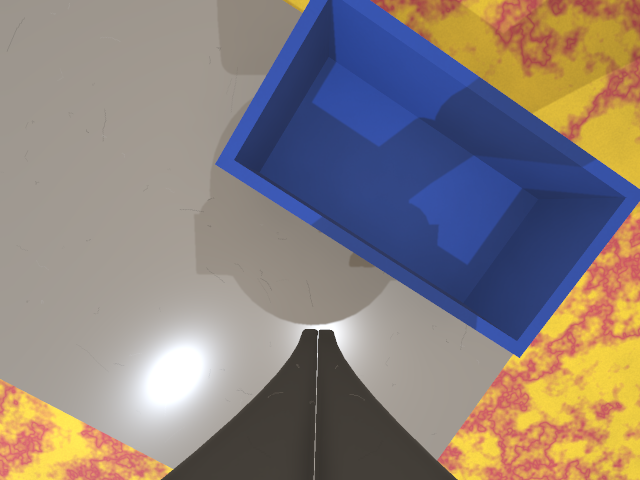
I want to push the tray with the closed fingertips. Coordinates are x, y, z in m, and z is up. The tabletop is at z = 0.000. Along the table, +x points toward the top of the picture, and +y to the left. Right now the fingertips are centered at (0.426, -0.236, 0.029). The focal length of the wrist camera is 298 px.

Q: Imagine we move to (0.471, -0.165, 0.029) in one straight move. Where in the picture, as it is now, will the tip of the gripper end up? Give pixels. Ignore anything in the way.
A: (98, 199)

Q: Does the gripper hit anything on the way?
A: No.
